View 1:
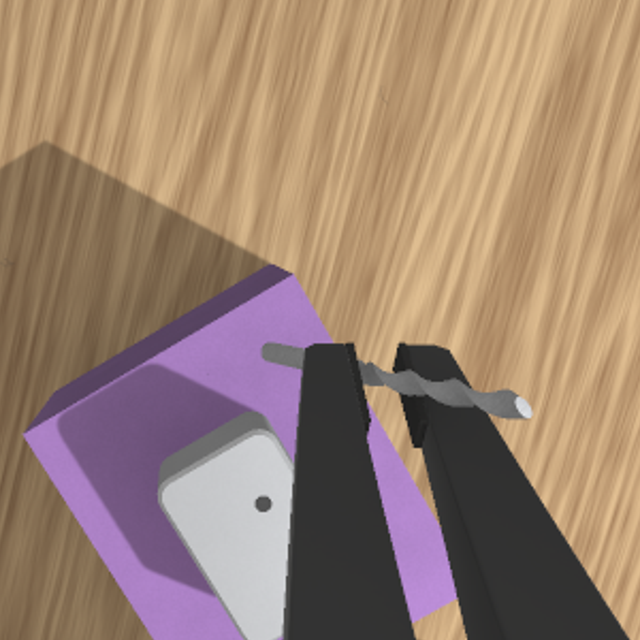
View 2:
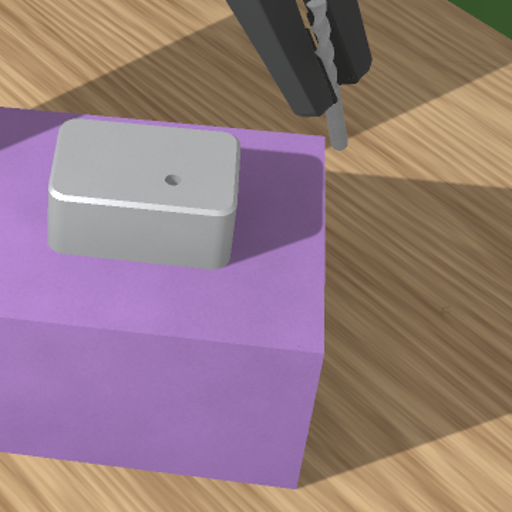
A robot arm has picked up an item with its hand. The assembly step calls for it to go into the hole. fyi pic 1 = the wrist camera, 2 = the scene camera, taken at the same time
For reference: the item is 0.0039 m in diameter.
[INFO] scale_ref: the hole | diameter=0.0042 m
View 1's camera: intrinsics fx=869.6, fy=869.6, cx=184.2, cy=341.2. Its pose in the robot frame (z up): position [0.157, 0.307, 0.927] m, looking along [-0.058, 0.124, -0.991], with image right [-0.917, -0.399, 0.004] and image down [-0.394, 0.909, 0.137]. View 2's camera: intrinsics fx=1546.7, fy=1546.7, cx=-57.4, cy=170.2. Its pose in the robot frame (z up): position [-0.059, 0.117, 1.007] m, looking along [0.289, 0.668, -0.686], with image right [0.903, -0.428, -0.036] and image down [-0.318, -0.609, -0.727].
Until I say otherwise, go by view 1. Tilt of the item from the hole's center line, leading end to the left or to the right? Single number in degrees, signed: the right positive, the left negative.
-24.9
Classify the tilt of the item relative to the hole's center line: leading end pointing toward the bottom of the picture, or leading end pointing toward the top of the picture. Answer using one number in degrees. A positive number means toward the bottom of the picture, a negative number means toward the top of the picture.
+1.3
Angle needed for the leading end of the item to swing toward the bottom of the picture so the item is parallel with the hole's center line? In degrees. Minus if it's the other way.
-1.3
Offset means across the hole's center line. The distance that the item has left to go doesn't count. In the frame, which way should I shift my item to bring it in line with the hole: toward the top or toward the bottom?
bottom
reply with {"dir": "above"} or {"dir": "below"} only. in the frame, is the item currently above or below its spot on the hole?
{"dir": "above"}
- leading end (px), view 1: (268, 351)
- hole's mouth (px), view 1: (263, 503)
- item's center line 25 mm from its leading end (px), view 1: (344, 368)
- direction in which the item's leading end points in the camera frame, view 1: [-0.42, -0.10, 0.90]
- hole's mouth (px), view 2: (173, 180)
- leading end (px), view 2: (339, 143)
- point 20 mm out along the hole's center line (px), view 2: (178, 123)
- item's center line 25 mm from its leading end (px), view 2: (331, 94)
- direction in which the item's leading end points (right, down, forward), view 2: [0.29, 0.42, 0.86]
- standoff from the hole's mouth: 35 mm
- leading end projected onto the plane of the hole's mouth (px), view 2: (319, 247)
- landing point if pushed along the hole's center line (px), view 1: (253, 329)
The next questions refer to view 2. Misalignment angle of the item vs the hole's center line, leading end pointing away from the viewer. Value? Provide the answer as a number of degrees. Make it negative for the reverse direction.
+22.9
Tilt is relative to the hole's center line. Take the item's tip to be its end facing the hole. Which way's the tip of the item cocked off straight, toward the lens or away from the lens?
Away
